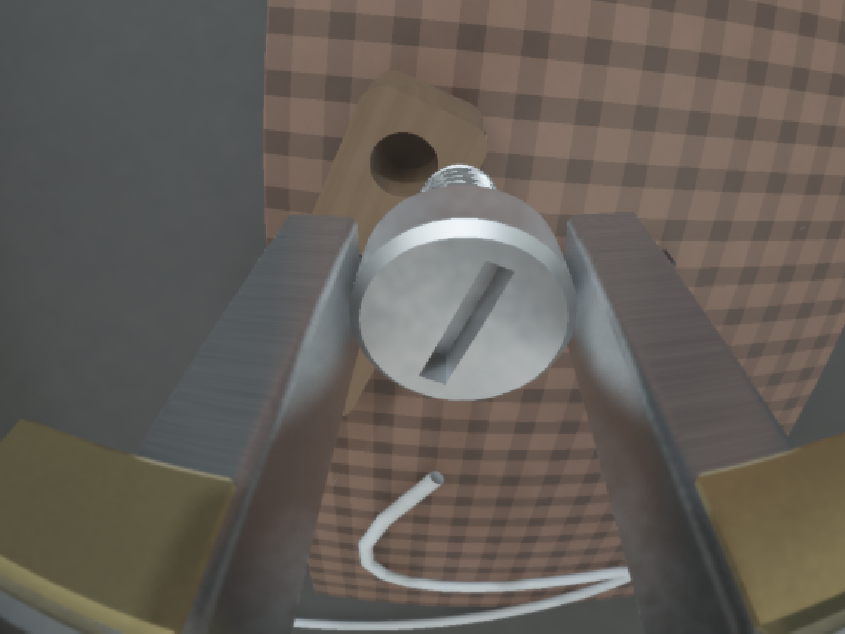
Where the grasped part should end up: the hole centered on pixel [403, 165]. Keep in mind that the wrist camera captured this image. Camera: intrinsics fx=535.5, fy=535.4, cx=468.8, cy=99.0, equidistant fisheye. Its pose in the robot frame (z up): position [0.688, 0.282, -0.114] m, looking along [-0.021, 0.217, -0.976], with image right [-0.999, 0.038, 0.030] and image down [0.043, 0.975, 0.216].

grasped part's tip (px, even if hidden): [459, 199]
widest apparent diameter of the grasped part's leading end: 71 px
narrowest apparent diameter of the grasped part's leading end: 65 px
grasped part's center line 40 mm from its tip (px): [463, 314]
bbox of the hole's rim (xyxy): [369, 132, 438, 197]
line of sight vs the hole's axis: 20°
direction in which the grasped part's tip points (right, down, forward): [-0.03, -0.22, 0.98]
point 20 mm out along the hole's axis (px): [395, 196]
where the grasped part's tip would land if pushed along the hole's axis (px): [458, 159]
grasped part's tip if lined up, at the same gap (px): [393, 205]
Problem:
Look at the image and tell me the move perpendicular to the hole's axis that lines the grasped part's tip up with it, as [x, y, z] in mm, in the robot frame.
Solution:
[13.5, 0.9, 0.0]
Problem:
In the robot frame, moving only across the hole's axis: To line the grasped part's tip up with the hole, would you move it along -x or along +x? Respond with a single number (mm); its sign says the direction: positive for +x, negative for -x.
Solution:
13.5
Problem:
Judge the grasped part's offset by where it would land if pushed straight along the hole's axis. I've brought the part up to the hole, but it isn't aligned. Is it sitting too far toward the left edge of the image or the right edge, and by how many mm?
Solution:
The right edge, 13.2 mm
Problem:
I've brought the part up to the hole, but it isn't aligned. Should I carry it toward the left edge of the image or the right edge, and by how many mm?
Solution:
The left edge, 13.2 mm
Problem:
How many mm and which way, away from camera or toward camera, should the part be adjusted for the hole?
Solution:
3.1 mm away from the camera.
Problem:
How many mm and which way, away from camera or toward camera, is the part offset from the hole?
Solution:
3.1 mm toward the camera.
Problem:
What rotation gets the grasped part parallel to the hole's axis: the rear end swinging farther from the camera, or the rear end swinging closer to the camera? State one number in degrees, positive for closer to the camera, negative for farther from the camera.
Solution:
0
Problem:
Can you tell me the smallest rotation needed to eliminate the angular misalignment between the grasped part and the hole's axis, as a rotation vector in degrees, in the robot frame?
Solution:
[0, 0, 0]
